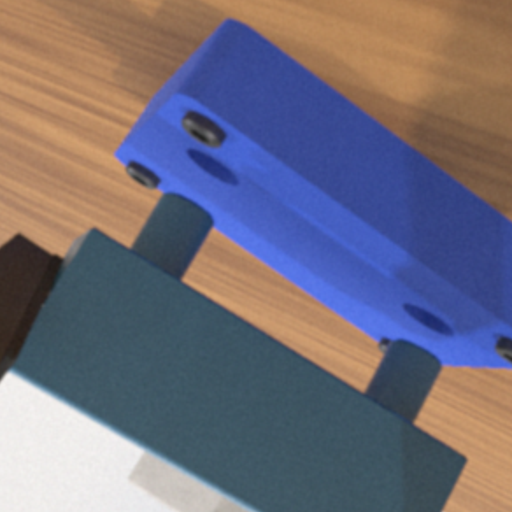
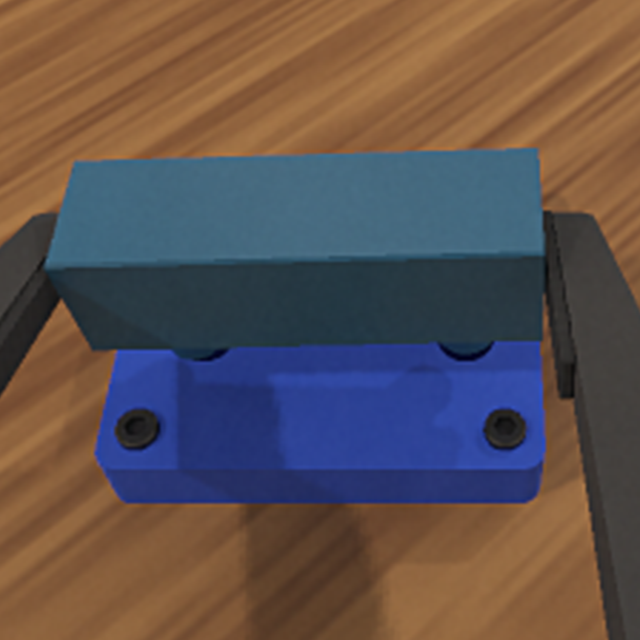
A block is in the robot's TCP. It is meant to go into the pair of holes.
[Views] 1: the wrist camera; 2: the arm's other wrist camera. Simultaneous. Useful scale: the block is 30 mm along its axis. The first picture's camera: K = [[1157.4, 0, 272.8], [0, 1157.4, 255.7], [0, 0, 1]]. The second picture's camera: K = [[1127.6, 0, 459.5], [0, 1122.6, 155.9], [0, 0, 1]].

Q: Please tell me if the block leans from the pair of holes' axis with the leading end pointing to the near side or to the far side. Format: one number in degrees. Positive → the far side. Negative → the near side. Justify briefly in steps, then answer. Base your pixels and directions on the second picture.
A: If it were straight, the block would be seen about 32° from end-on
It's seen about 32° from end-on
Its rear end leans 32 - 32 = 0°
=> 0
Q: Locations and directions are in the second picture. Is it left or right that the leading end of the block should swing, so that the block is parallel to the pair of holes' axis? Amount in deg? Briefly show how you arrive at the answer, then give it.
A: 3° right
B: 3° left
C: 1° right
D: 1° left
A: Leading end at (331, 333)
30 mm back along its center line: (298, 206)
If it were straight, that would be at (310, 204)
The difference has a component of 11.4 px left
At about 8.39 px/mm, that's 11.4 / 8.39 = 1.4 mm
Its rear end leans asin(1.4 / 30) = 3° that way, so its leading end points right
=> B
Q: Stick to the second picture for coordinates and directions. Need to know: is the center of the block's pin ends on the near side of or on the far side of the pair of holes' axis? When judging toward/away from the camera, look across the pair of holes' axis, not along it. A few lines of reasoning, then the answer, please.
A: The second picture: leading end at (331, 333), pair of holes at (336, 336)
The first picture: leading end at (307, 280), pair of holes at (323, 245)
Let g be the gap along the axis, d the offset away from the second picture's camera, and s the offset to the right in the second picture
s ≈ -0.6 mm
In the second picture it looks 0.4 mm out along the axis: 0.52 g + 0.85 d = 0.4
In the first picture it looks 5.1 mm out along the axis: 0.97 g + 0.25 d - 0.01 s = 5.1
Solving: g = 6.1 mm, d = -3.3 mm
=> near side
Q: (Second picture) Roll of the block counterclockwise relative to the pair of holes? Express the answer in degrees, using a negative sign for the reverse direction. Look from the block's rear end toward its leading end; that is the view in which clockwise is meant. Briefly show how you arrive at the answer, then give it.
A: Across its leading end, its midline runs from (170, 337) to (494, 330)
Matched to the pair of holes, that would run from (170, 337) to (494, 330)
So it's rolled about 0°
=> 0
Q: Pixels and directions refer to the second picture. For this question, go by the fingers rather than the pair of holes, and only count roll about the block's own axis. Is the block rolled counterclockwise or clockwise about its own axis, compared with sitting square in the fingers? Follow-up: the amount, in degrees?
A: 0°
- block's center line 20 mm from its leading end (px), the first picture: (235, 409)
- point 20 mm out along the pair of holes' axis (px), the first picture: (247, 366)
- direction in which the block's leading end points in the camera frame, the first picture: [0.48, -0.85, 0.22]
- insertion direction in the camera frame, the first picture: [0.52, -0.82, 0.22]
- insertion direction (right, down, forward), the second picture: [0.00, 0.64, 0.76]
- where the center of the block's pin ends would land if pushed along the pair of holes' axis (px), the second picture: (335, 356)
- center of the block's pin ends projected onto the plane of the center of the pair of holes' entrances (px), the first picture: (330, 243)
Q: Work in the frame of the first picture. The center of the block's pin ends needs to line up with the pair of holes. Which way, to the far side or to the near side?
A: far side
